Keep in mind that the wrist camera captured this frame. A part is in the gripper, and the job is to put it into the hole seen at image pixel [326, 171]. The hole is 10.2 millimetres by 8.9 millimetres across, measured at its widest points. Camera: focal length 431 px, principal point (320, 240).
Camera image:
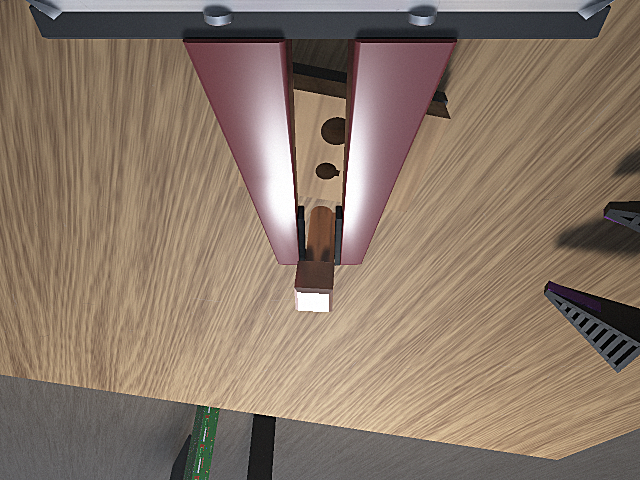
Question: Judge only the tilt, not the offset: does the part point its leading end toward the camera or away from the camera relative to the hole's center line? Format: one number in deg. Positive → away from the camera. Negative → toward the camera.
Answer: 0

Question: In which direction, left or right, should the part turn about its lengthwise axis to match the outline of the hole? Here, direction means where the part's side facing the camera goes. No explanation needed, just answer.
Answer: Right

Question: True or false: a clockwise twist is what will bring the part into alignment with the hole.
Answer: True

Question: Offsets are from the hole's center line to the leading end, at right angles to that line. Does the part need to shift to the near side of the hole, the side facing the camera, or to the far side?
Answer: far

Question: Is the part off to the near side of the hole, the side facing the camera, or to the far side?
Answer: near

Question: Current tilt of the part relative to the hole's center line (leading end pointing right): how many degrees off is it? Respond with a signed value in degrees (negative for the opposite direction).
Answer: 4

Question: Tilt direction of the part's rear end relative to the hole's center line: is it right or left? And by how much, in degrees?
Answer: 4 degrees left

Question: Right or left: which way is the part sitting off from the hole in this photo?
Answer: left

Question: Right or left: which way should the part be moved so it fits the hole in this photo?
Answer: right

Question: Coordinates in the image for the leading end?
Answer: (321, 214)

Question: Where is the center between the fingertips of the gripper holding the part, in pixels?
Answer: (320, 259)

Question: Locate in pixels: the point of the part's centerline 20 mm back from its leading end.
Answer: (317, 258)

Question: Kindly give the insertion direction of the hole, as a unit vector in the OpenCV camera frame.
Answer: [0.00, -0.73, 0.68]

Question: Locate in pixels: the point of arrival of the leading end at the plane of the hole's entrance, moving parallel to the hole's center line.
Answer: (321, 152)
